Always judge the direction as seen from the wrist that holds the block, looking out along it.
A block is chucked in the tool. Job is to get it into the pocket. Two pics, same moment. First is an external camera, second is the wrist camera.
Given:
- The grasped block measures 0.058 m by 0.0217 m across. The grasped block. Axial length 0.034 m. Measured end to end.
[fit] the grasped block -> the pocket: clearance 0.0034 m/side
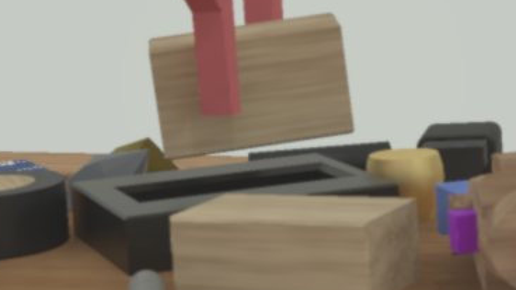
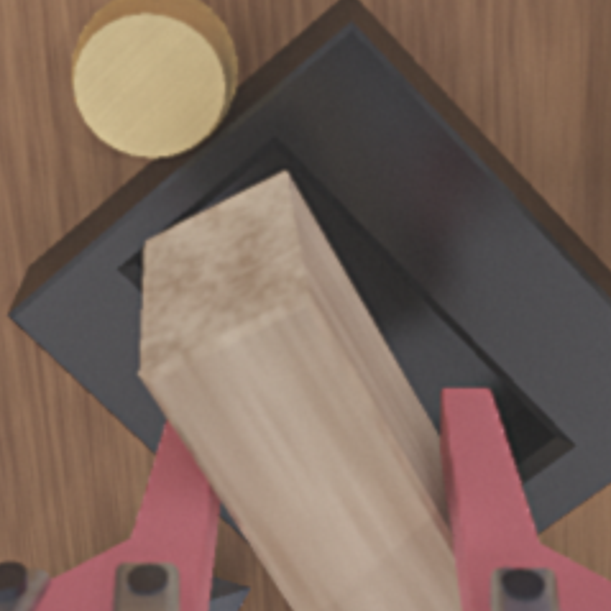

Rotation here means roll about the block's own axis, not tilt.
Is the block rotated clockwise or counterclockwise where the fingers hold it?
counterclockwise
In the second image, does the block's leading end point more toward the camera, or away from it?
away
